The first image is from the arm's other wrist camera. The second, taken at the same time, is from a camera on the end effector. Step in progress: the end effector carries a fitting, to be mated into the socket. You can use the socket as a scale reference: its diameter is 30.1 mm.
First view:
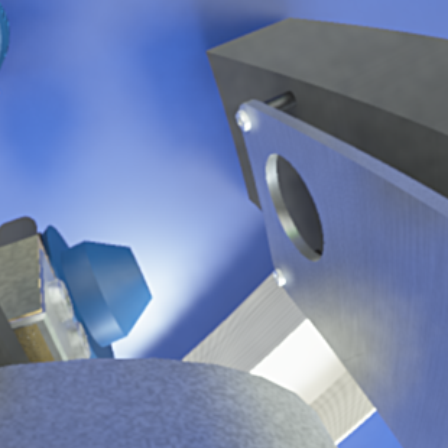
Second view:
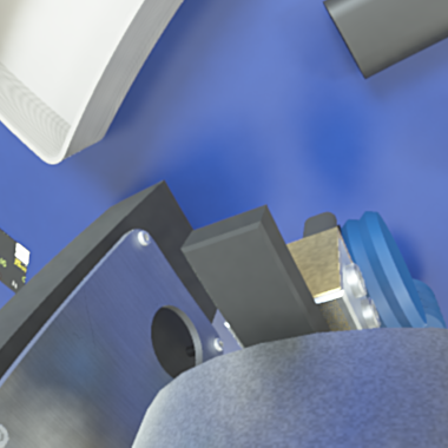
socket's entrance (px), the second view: (178, 343)
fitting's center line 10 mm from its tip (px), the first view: (105, 288)
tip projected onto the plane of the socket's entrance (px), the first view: (292, 204)

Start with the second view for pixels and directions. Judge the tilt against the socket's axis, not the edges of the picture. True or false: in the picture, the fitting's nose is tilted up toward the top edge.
False

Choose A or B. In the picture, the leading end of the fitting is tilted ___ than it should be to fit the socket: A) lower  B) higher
A
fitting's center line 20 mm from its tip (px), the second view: (336, 296)
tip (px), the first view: (141, 272)
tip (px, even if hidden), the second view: (281, 317)
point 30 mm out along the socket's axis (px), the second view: (246, 324)

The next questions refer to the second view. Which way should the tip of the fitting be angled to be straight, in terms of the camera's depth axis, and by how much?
Toward the camera, 2°
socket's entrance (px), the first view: (293, 208)
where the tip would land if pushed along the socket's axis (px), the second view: (180, 345)

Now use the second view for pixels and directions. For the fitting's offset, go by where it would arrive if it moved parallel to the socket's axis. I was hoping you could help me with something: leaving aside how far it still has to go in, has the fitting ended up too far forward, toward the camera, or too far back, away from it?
back
